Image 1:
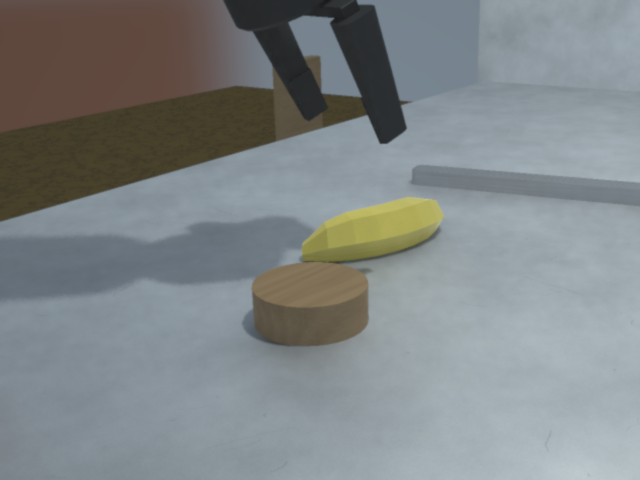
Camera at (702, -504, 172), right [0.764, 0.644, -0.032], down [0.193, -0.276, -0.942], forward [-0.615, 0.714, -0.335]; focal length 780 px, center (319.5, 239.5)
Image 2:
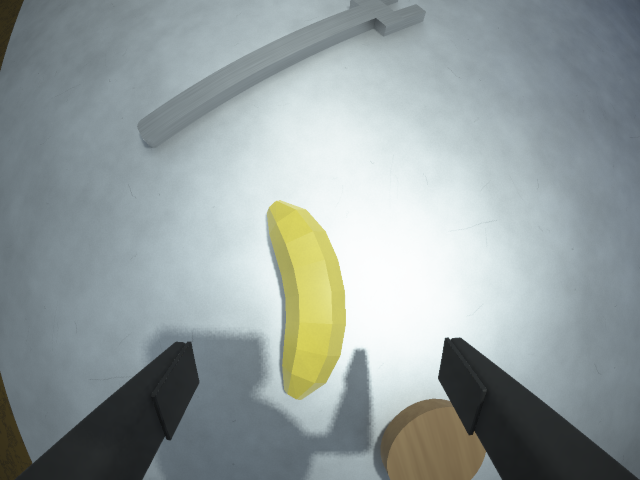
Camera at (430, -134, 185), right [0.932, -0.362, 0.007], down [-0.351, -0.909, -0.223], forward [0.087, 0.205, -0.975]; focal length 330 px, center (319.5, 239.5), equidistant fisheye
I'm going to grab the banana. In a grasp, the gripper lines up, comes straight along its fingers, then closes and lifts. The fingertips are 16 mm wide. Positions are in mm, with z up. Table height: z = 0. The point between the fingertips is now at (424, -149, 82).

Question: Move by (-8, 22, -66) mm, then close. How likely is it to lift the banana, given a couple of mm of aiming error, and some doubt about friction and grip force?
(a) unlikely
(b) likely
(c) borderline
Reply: c
